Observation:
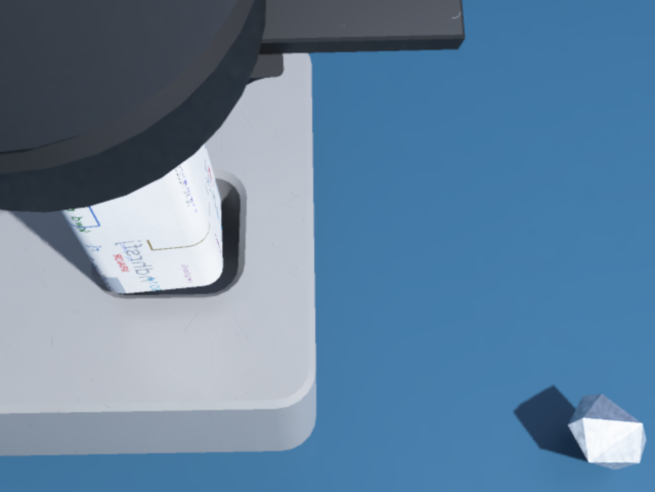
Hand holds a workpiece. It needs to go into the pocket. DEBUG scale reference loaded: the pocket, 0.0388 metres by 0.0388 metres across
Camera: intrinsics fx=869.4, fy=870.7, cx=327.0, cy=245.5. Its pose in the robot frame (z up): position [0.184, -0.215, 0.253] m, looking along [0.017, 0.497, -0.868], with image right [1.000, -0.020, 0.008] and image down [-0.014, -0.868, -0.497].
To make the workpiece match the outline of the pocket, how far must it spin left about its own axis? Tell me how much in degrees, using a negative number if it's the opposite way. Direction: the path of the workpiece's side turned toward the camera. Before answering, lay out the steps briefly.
Across its tip, its midline runs from (108, 243) to (219, 233)
Matched to the pocket, that would run from (109, 240) to (219, 236)
So it's rolled about 4° right
So: 4
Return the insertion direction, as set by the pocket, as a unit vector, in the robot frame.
[0.00, 0.00, -1.00]
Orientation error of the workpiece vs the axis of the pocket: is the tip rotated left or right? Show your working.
Tip at (164, 238)
20 mm back along its center line: (147, 200)
If it were straight, that would be at (151, 198)
The difference has a component of 4.5 px left
At about 4.0 px/mm, that's 4.5 / 4.0 = 1.1 mm
Its rear end leans asin(1.1 / 20) = 3° that way, so its tip points right
So: Right
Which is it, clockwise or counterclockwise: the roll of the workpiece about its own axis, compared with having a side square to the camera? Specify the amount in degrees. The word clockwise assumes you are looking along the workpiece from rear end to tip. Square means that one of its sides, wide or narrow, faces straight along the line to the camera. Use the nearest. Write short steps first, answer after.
Across its tip, its midline runs from (108, 243) to (219, 233)
Square to the camera, that would run from (111, 260) to (215, 217)
So it's rolled about 20° clockwise
So: Clockwise, 20 degrees
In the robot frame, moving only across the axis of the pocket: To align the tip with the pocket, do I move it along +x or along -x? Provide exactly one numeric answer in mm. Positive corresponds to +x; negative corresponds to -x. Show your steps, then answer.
Move right ≈ 2.4 mm, along [0.95, 0.31, 0.00]
Move to the far side ≈ 6.8 mm, along [-0.31, 0.95, 0.00]
x: 2.4 × 0.95 + 6.8 × -0.31 = 0.2 mm
So: 0.2
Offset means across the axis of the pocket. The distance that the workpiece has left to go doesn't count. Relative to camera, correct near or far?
Far
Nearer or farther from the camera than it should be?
nearer
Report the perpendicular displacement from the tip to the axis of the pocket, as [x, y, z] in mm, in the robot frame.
[0.2, 7.2, 0.0]
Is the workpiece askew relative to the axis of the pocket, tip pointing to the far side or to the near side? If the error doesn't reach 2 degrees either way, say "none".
none
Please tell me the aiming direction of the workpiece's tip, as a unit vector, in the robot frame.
[0.05, 0.02, -1.00]
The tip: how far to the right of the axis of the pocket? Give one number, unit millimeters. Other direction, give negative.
-2.4
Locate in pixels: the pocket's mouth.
(170, 230)
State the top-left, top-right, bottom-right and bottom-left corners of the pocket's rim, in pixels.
(109, 175), (240, 173), (236, 290), (95, 292)
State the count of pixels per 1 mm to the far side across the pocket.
3.0
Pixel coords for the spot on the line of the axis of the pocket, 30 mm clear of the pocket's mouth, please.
(153, 170)
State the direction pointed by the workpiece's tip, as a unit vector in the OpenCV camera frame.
[0.04, 0.48, 0.88]
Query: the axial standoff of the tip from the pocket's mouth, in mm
8.0 mm
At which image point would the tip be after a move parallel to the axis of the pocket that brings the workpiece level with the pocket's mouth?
(168, 252)
